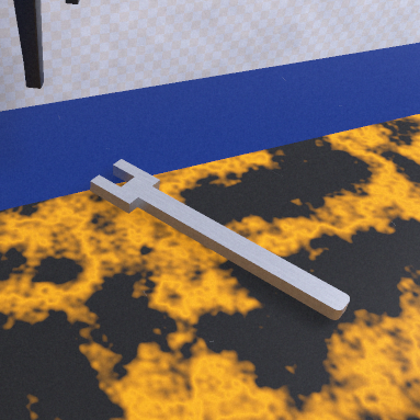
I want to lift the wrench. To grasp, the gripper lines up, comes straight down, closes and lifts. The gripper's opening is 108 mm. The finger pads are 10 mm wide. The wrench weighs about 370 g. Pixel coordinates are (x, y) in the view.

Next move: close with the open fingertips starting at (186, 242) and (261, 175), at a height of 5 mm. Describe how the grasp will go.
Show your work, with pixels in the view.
Way in: clear.
The fingers overlap it by 5 mm from their tips.
Width at the pads: 17 mm
Once gripped, the pads press on it head-on.
Weight: about 370 g
Center of mass: (202, 229), 1 mm horizontally from the middle of where it's gripped
The pads can hold that.
Answer: It's held firmly, and lifts cleanly.
